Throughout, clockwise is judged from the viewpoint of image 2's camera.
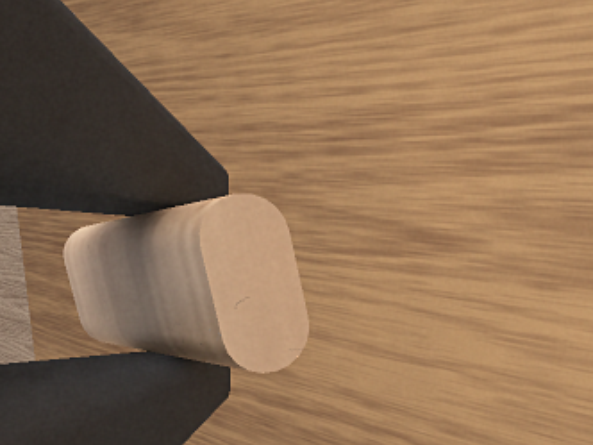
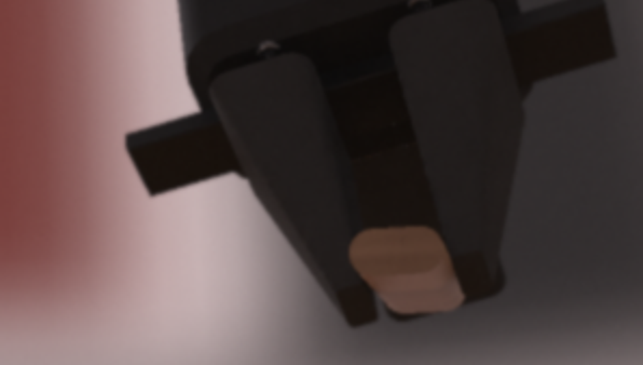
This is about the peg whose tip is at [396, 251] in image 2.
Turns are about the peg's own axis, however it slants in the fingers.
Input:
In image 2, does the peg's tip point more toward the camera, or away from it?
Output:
toward

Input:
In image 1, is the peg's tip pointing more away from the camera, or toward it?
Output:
away

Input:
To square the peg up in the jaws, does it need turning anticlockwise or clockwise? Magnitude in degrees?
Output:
anticlockwise, 12.8 deg
